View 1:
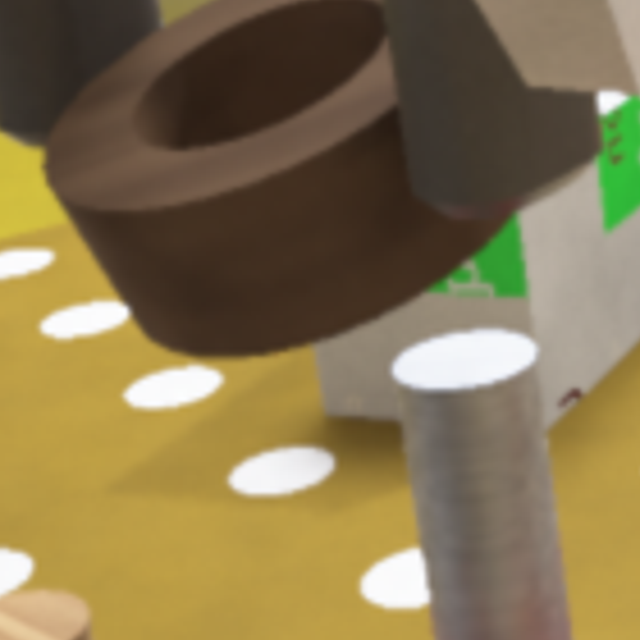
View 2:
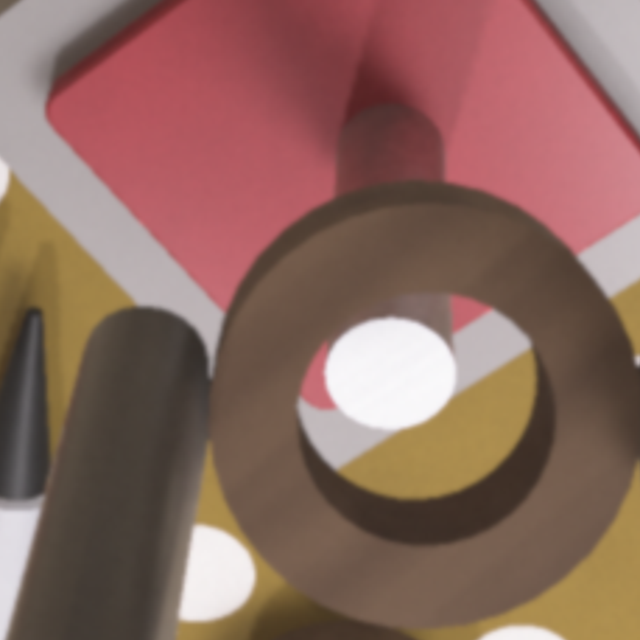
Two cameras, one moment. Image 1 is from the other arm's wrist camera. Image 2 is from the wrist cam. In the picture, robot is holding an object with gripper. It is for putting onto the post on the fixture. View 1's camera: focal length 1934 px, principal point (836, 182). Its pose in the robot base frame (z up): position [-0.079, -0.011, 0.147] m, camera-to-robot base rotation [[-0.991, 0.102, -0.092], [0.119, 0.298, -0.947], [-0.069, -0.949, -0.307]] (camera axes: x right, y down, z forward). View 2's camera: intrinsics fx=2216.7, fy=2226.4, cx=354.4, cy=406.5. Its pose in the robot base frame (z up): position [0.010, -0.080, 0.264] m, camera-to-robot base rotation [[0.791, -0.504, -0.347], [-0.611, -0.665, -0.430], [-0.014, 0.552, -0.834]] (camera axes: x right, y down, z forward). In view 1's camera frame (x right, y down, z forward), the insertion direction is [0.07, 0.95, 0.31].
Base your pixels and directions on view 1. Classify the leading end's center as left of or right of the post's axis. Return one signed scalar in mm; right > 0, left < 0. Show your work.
Leading end at (340, 214), post at (465, 359)
Gap along the axis ≈ 16.5 mm
Pushed straight on, it lands at (368, 398)
Its miss has a component of 100.9 px left
Scale that way ≈ 11.8 px/mm
Offset = 100.9 / 11.8 = 8.6 mm
Answer: -8.6
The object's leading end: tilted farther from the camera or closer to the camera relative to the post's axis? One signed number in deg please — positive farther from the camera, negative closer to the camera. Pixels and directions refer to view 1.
+12
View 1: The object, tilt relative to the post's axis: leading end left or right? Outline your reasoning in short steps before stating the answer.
Leading end at (340, 214)
10 mm back along its center line: (287, 116)
If it were straight, that would be at (321, 98)
The difference has a component of 36.2 px left
At about 12.88 px/mm, that's 36.2 / 12.88 = 2.8 mm
Its back end leans asin(2.8 / 10) = 16° that way, so its leading end points right
Answer: Right
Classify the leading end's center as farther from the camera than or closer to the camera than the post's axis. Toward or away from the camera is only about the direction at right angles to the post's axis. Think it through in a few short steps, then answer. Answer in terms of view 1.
View 1: leading end at (340, 214), post at (465, 359)
View 2: leading end at (415, 381), post at (390, 374)
Let g be the gap along the axis, d the offset away from view 1's camera, and s the offset to the right in view 1
s ≈ -8.5 mm
In view 1 it looks 13.3 mm out along the axis: 0.93 g + 0.37 d + 0.01 s = 13.3
In view 2 it looks 2.3 mm across the axis (right is positive): 0.71 d - 0.7 s = 2.3
Solving: g = 16.4 mm, d = -5.1 mm
Answer: Closer
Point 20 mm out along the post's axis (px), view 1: (435, 143)
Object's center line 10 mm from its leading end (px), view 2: (423, 408)
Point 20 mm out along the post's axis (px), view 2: (390, 494)
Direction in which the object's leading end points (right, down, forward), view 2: [-0.04, -0.23, 0.97]
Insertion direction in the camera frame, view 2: [0.01, -0.55, 0.83]
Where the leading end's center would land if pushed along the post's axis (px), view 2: (414, 287)
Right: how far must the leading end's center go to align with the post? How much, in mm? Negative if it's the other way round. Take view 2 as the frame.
-2.4
